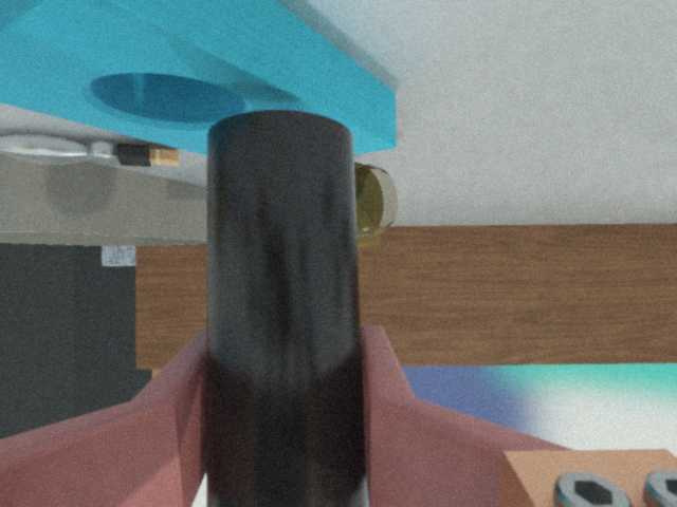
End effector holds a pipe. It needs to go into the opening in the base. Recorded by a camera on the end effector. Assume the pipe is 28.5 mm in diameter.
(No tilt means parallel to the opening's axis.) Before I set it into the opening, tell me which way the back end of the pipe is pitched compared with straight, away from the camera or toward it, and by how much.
Toward the camera by 6°
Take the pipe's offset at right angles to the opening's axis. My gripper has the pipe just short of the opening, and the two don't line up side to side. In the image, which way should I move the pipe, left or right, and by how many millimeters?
Left, 22.1 mm
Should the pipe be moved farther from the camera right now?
Yes
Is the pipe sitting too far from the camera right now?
No
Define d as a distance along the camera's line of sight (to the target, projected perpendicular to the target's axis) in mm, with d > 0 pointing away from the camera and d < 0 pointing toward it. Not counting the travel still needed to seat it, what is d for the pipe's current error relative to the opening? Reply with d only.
-15.4
